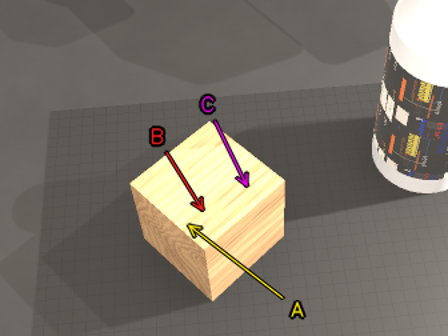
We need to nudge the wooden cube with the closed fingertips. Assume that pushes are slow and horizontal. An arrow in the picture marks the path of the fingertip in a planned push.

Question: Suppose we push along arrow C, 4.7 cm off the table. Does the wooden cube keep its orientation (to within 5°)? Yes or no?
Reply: No
